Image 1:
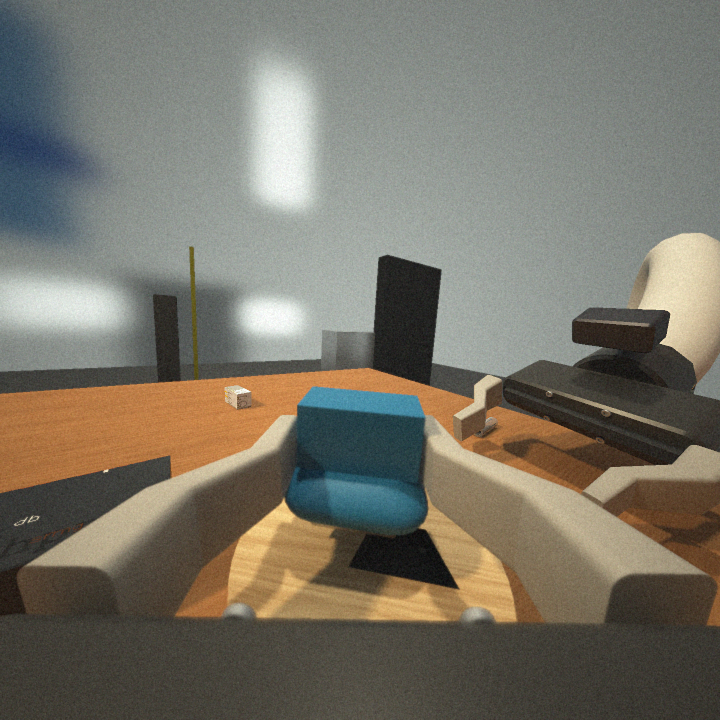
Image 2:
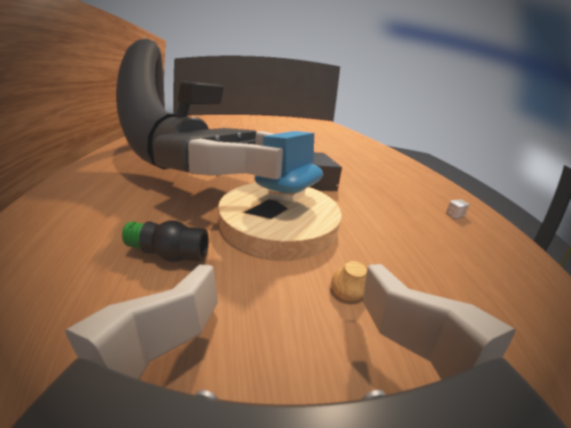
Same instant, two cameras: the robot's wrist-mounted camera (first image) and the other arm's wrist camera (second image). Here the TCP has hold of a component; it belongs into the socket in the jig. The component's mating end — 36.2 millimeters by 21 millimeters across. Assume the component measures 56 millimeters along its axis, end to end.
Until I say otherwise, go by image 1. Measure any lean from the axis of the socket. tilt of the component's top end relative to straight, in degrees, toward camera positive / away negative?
+5°
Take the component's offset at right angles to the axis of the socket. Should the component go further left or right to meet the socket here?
right
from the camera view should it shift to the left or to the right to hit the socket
to the right
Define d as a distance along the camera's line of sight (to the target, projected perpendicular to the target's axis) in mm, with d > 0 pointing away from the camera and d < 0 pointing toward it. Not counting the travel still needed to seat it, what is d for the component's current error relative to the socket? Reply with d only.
6.1
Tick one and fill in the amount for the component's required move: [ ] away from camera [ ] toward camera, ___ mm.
Toward camera, 6.1 mm
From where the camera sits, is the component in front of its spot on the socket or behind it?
behind
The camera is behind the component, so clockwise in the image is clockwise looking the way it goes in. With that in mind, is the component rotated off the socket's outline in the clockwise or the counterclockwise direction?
It's rotated off in the counterclockwise direction.
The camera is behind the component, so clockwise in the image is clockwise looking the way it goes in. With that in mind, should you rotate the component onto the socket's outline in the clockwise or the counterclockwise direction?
Rotate it in the clockwise direction.
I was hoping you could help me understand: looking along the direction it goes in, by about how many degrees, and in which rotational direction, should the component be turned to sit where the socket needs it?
2° clockwise
